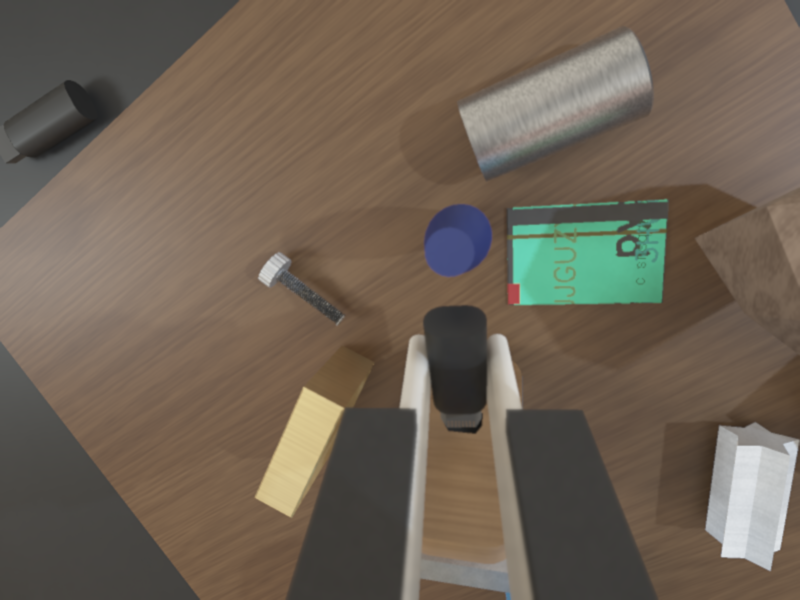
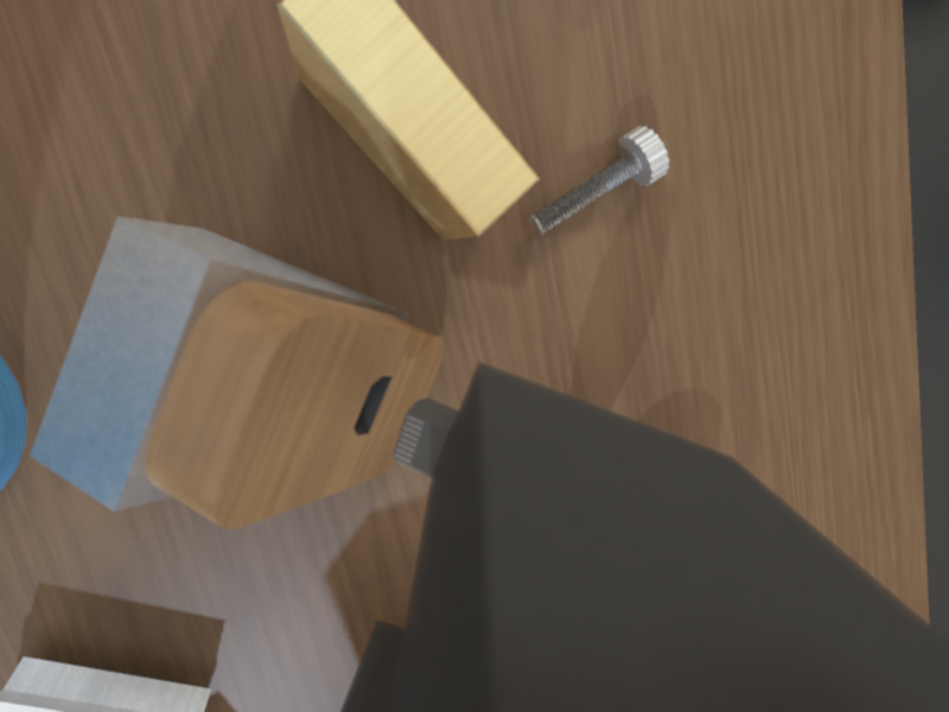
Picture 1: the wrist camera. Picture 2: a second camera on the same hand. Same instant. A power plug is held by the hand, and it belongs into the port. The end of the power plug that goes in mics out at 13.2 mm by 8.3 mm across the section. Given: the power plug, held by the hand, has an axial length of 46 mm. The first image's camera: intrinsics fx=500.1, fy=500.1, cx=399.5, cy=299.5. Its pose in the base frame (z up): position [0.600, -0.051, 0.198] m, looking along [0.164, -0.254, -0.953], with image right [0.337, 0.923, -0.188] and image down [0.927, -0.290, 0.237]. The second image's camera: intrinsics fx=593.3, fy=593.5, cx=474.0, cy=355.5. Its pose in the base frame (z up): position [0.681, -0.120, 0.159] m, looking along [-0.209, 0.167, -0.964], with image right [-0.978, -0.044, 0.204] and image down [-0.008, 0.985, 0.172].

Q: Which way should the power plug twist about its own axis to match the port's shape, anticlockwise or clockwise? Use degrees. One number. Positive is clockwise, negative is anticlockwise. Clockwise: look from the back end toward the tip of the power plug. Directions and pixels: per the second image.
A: 6
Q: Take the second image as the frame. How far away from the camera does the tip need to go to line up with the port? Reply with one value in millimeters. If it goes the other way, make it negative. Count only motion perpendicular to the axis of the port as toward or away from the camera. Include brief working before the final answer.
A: The second image: tip at (407,430), port at (371,406)
The first image: tip at (461,416), port at (462,421)
Let g be the gap along the axis, d the offset away from the second image's camera, and s the offset downward in the second image
s ≈ 1.1 mm
In the second image it looks 8.5 mm out along the axis: 0.92 g + 0.38 d = 8.5
In the first image it looks 1.6 mm out along the axis: 0.53 g + 0.8 d - 0.27 s = 1.6
Solving: g = 11.4 mm, d = -5.2 mm
Final answer: 5.2
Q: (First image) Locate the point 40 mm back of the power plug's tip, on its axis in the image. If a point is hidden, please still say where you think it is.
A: (455,335)
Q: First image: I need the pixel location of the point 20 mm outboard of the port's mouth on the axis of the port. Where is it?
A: (463,388)
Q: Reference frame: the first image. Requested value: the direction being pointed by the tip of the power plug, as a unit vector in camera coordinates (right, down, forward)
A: [0.12, 0.72, 0.69]
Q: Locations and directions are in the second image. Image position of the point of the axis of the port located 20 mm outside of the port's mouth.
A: (454,447)
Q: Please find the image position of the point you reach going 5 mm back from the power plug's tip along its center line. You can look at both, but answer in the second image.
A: (429,440)
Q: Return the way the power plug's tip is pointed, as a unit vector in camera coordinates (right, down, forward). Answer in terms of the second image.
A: [-0.89, -0.36, 0.27]
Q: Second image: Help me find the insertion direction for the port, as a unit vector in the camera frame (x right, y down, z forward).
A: [-0.88, -0.40, 0.27]
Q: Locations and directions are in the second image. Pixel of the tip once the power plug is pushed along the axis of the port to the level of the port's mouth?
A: (360,406)
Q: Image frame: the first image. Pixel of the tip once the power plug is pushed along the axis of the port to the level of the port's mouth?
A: (460,434)
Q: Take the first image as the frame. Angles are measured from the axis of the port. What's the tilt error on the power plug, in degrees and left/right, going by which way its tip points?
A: 2° right
